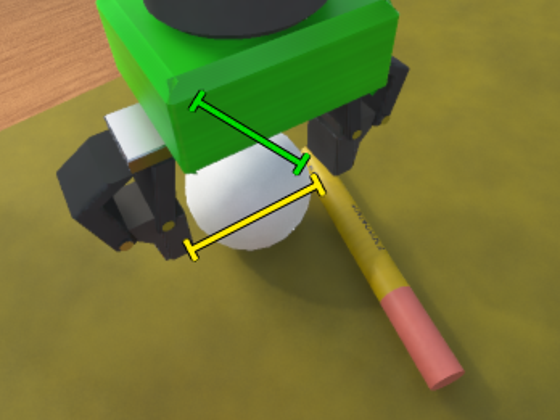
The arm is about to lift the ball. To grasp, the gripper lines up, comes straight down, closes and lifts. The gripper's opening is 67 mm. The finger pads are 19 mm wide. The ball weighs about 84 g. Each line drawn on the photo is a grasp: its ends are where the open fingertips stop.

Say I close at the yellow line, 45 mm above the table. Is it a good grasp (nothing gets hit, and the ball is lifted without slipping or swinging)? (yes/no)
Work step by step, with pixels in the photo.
Open fingertips: [190, 250] and [318, 184]
Way in: clear.
The fingers overlap it by 14 mm from their tips.
They meet a corner or a slope.
That's too steep for friction to hold.
Answer: no
